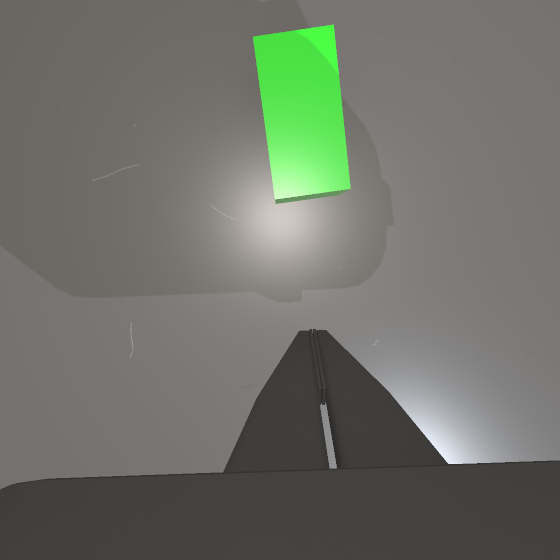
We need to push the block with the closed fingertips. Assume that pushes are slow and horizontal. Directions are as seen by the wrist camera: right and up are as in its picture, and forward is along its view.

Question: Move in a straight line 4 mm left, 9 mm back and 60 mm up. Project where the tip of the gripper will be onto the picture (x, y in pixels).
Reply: [302, 153]

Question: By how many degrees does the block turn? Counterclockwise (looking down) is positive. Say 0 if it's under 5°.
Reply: 0
